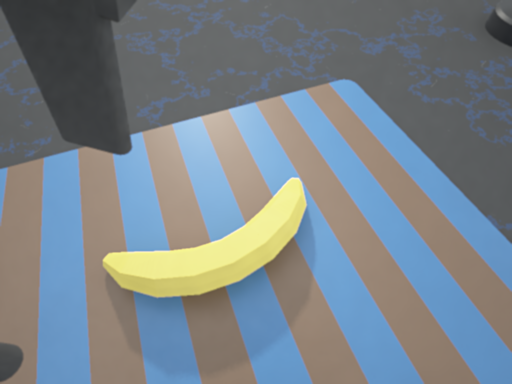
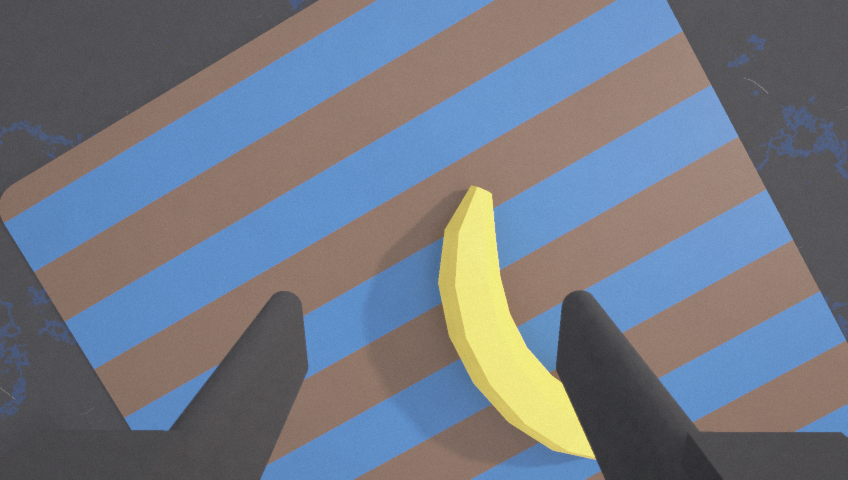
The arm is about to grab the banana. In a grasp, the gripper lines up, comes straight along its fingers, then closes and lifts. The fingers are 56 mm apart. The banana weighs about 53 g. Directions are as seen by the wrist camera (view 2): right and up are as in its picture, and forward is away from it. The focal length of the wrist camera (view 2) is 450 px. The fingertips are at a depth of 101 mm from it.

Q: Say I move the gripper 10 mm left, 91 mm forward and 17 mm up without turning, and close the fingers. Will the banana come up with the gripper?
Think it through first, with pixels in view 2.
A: Open fingertips: [339, 248] and [470, 248]
Their height above the table: 9 mm
Way in: a finger hits the banana at [482, 285].
Answer: No.

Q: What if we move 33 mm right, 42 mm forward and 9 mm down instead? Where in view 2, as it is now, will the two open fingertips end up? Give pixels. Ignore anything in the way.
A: [444, 333] and [622, 333]

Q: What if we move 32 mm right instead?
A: [448, 333] and [699, 333]

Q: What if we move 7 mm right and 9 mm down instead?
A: [336, 374] and [586, 374]

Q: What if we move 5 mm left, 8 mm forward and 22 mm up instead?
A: [296, 237] and [527, 236]
